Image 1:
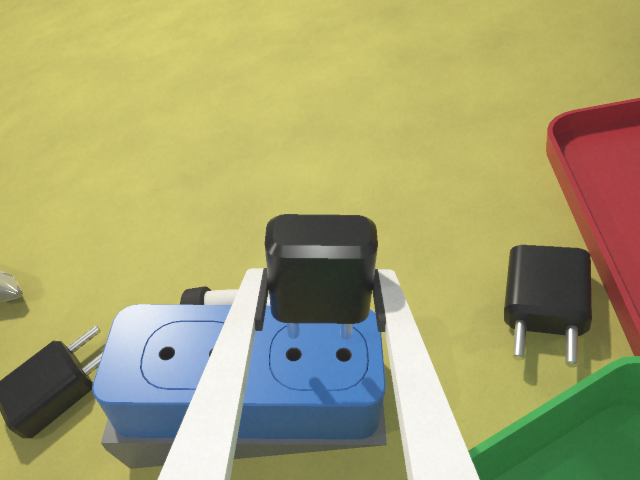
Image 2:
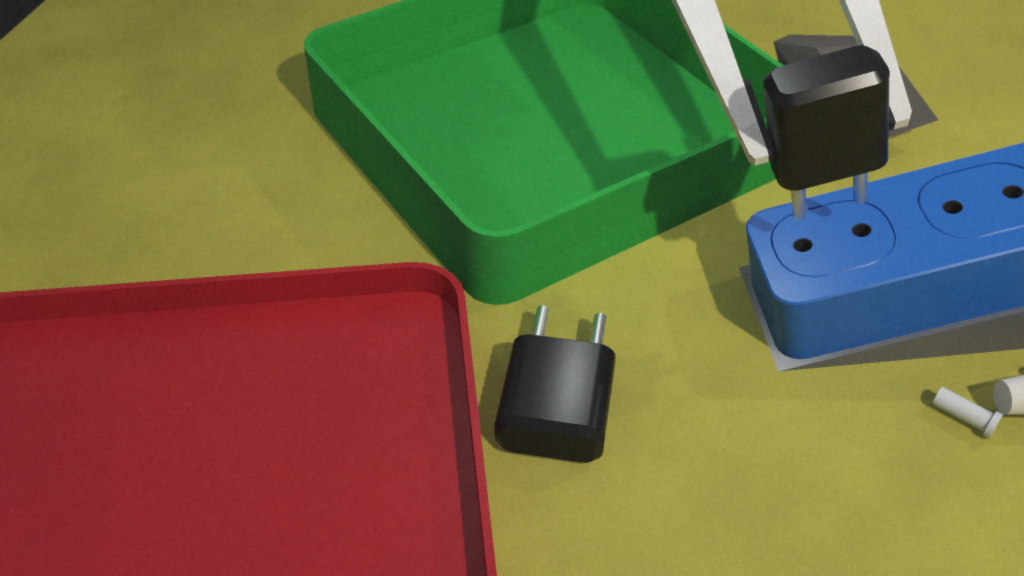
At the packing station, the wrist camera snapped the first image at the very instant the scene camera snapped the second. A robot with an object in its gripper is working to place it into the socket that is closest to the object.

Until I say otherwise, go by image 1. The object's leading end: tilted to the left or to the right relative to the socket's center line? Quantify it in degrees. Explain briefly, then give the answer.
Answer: Leading end at (319, 334)
50 mm back along its center line: (321, 239)
If it were straight, that would be at (320, 239)
The difference has a component of 1.0 px to the right
At about 3.39 px/mm, that's 1.0 / 3.39 = 0.3 mm
Its rear end leans asin(0.3 / 50) = 0° that way
So: 0°
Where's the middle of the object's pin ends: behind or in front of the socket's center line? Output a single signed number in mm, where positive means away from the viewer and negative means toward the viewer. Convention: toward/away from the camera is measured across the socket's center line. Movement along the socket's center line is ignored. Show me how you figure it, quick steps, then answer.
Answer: Image 1: leading end at (319, 334), socket at (318, 354)
Image 2: leading end at (830, 207), socket at (832, 237)
Let g be the gap along the axis, d the offset away from image 1's camera, and s the offset to the right in image 1
s ≈ 0.3 mm
In image 1 it looks 7.0 mm out along the axis: 0.52 g + 0.85 d = 7.0
In image 2 it looks 9.3 mm out along the axis: 0.69 g - 0.69 d - 0.22 s = 9.3
Solving: g = 13.5 mm, d = 0.0 mm
So: 0.0
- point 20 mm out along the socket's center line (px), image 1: (318, 324)
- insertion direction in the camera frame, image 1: [0.00, 0.69, 0.73]
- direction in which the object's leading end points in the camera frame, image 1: [-0.01, 0.69, 0.73]
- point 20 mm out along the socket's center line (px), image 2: (830, 192)
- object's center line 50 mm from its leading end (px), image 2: (825, 80)
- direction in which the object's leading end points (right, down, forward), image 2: [0.24, 0.66, 0.72]
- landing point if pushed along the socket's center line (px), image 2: (831, 237)
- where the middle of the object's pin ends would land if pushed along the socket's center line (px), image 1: (319, 354)
